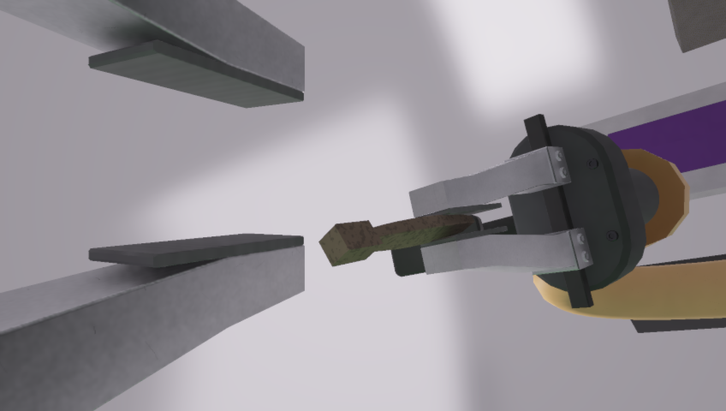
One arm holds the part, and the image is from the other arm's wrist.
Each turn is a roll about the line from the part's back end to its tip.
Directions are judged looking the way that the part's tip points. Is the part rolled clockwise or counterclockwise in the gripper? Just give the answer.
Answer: Clockwise
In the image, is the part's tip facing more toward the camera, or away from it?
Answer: Toward
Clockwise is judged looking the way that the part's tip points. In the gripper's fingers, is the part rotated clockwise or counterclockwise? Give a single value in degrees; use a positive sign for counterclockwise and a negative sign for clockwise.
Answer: -24
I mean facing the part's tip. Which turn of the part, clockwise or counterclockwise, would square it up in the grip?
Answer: Clockwise
